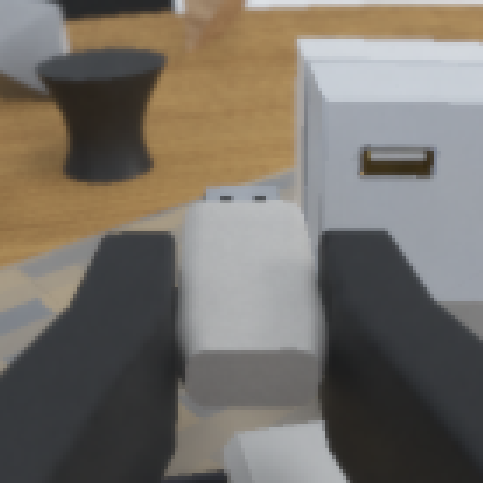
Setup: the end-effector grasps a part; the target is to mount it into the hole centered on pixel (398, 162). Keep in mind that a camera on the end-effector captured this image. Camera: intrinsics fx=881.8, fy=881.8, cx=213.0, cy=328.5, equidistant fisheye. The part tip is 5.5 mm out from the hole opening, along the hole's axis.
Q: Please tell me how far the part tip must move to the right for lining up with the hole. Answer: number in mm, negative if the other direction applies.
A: 27.2

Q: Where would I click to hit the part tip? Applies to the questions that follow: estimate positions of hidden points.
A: (241, 198)

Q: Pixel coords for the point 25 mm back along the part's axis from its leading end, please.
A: (246, 266)

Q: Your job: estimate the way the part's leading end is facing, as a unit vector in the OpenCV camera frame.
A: [0.00, -0.52, 0.86]

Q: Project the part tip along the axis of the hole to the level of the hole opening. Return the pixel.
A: (241, 185)

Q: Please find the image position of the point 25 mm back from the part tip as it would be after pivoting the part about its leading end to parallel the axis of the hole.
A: (246, 266)
